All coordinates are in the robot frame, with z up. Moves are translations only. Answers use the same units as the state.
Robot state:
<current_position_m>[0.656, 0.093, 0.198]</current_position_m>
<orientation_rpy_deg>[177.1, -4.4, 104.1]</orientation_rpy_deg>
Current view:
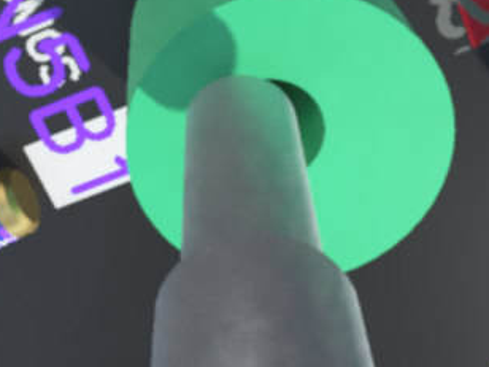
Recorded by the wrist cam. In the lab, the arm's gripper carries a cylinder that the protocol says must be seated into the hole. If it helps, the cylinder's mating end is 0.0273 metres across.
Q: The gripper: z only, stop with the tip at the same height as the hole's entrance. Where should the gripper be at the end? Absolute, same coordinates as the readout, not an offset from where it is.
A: [0.656, 0.093, 0.190]
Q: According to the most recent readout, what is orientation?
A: [177.1, -4.4, 104.1]
